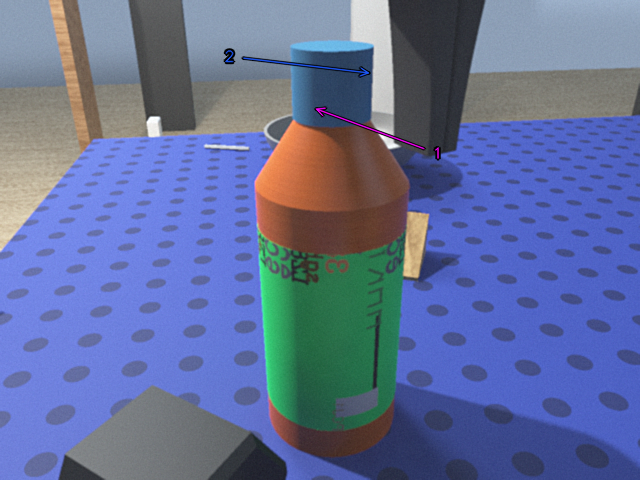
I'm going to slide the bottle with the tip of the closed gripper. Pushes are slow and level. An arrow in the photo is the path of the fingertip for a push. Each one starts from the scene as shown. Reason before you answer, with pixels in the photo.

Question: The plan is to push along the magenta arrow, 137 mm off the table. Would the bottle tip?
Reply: Center of mass: (331, 285)
Path: (424, 148) to (316, 109)
The push is 137 mm up, and the edge of the base is 29 mm past the center of mass.
Tipping takes table friction over about 0.2, and most tables have more.
Answer: Yes

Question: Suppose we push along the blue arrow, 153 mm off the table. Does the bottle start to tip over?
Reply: Center of mass: (331, 285)
Path: (243, 58) to (368, 72)
The push is 153 mm up, and the edge of the base is 29 mm past the center of mass.
Tipping takes table friction over about 0.2, and most tables have more.
Answer: Yes.
